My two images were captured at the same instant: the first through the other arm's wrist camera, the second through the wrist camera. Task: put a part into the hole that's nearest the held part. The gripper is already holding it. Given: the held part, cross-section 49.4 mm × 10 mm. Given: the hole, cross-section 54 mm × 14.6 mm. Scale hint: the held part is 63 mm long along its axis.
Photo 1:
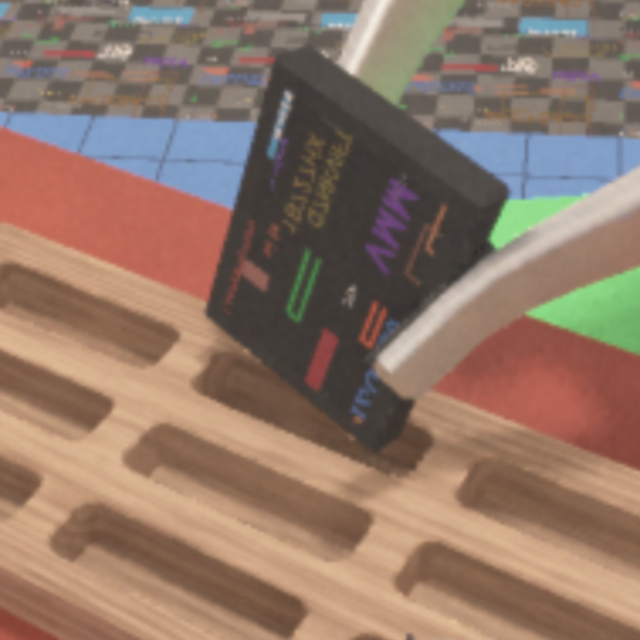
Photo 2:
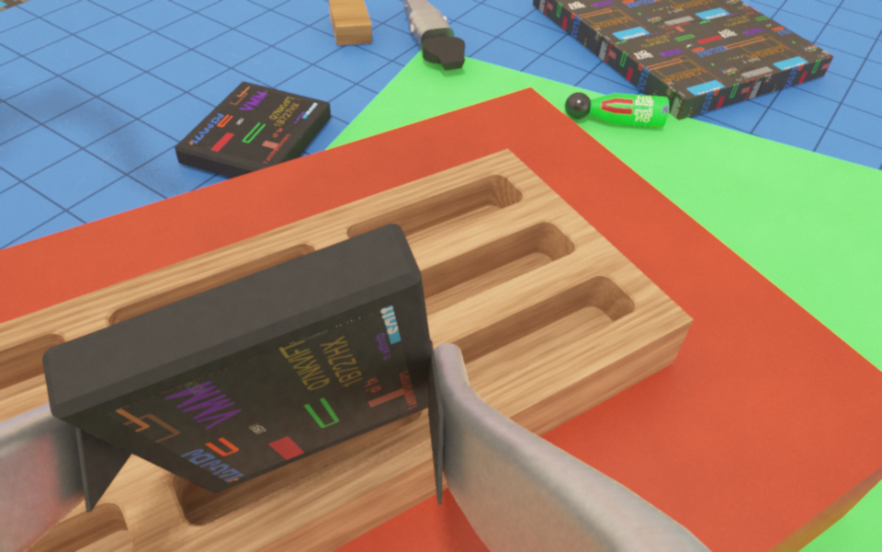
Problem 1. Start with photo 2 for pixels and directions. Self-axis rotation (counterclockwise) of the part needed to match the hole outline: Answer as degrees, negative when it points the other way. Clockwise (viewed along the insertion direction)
9.8

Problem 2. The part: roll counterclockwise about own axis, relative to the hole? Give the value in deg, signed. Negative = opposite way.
-9.8

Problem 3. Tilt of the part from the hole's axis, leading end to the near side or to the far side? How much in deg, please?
far side, 16.8 degrees

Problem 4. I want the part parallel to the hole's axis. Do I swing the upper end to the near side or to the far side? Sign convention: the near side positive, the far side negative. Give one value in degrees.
-16.8

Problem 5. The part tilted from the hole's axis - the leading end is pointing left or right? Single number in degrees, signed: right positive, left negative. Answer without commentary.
9.1

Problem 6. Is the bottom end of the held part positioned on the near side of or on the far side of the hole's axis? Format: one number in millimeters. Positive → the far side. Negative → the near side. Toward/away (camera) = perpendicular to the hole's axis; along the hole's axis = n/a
-1

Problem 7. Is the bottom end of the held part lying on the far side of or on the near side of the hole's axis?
near side

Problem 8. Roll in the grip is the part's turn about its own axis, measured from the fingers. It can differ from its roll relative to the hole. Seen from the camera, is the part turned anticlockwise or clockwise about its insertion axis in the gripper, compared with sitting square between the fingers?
Anticlockwise

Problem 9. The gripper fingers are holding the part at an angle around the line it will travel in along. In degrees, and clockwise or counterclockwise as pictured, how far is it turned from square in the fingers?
20.2 degrees, counterclockwise
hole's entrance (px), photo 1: (309, 409)
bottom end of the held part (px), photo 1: (299, 377)
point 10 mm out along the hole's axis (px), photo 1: (306, 375)
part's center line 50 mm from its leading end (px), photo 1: (370, 177)
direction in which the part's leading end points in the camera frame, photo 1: [-0.27, 0.65, 0.71]
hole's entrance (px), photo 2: (303, 440)
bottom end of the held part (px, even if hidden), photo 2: (322, 427)
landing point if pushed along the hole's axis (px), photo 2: (323, 441)
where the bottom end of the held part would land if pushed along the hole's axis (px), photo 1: (300, 396)
